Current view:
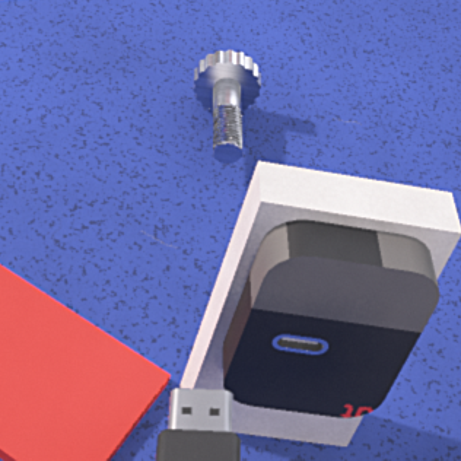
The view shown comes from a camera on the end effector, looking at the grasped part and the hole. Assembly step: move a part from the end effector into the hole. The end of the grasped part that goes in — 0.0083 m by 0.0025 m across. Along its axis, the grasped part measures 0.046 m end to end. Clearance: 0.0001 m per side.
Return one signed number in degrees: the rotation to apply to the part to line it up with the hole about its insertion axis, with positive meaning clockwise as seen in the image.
12
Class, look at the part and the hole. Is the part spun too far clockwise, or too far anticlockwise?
anticlockwise
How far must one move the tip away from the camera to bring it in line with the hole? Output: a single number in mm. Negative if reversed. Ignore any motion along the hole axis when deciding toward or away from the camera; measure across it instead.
+35.8
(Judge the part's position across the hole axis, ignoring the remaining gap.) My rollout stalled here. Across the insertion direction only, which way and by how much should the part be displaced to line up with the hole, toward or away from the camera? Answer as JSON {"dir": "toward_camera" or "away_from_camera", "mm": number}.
{"dir": "away_from_camera", "mm": 35.8}
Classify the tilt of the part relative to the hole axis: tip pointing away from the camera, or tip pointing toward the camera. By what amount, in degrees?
Toward, 5 deg
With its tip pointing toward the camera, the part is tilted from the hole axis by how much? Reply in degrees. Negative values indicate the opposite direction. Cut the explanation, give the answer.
+5
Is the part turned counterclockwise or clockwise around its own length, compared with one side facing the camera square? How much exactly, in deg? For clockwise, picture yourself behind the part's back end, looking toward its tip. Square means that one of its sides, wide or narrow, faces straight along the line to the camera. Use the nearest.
Counterclockwise, 1 deg
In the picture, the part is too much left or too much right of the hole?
Too much left
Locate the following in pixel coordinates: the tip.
[201, 392]
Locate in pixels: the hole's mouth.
[300, 344]
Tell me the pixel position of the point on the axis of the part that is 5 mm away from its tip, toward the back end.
[199, 428]
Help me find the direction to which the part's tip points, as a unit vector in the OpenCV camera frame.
[0.05, -0.66, 0.75]
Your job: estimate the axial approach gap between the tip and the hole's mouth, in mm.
33.8 mm
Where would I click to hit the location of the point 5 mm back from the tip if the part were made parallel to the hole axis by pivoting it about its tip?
[201, 426]
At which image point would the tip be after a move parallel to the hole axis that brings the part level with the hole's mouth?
[201, 208]
